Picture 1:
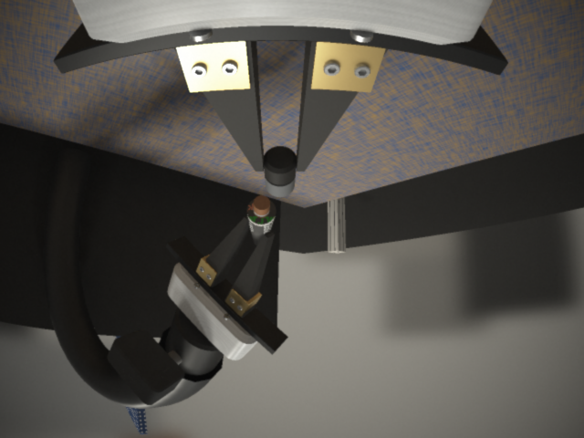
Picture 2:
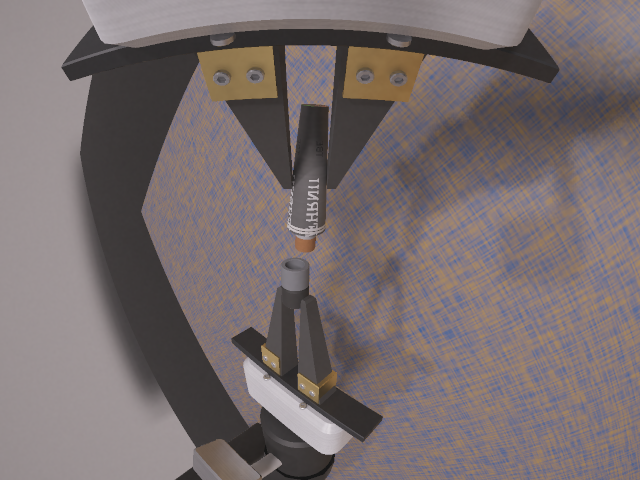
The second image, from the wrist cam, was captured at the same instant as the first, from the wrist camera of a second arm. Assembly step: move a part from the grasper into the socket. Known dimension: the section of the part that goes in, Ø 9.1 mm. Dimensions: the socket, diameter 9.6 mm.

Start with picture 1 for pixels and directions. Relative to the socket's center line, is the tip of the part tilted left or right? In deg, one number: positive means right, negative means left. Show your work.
Tip at [261, 202]
50 mm back along its center line: [260, 234]
If it were straight, that would be at [266, 232]
The difference has a component of 5.9 px left
At about 1.43 px/mm, that's 5.9 / 1.43 = 4.1 mm
Its rear end leans asin(4.1 / 50) = 5° that way, so its tip points right
=> 5
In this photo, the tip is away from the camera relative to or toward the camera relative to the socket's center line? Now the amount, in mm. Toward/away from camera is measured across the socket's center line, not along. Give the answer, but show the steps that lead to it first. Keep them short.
Picture 1: tip at [261, 202], socket at [280, 184]
Picture 2: tip at [305, 247], socket at [295, 264]
Let g be the gap along the axis, d the offset away from picture 1's camera, and s the offset to the right in picture 1
s ≈ -10.0 mm
In picture 1 it looks 9.6 mm out along the axis: 0.48 g - 0.88 d - 0.07 s = 9.6
In picture 2 it looks 7.5 mm out along the axis: 0.86 g + 0.33 d + 0.39 s = 7.5
Solving: g = 14.2 mm, d = -2.4 mm
=> Toward, 2.4 mm
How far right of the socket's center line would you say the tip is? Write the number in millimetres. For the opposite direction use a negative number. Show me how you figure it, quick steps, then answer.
Tip at [261, 202], socket at [280, 184]
Gap along the axis ≈ 14.2 mm
Pushed straight in, it lands at [260, 190]
Its miss has a component of 20.3 px left
Scale that way ≈ 2.04 px/mm
Offset = 20.3 / 2.04 = 10.0 mm
=> -10.0
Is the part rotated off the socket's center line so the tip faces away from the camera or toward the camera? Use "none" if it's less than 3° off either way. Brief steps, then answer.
Tip at [261, 202]
50 mm back along its center line: [260, 234]
If it were straight, that would be at [266, 232]
The difference has a component of 0.9 px toward the camera
At about 1.36 px/mm, that's 0.9 / 1.36 = 0.7 mm
Its rear end leans asin(0.7 / 50) = 1° that way, so its tip points away from the camera
=> none
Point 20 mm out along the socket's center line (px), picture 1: [280, 201]
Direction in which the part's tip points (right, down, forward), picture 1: [0.12, -0.39, -0.92]
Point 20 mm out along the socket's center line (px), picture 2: [294, 227]
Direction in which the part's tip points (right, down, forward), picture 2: [-0.08, 0.87, 0.50]
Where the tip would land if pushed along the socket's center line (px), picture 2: [304, 274]
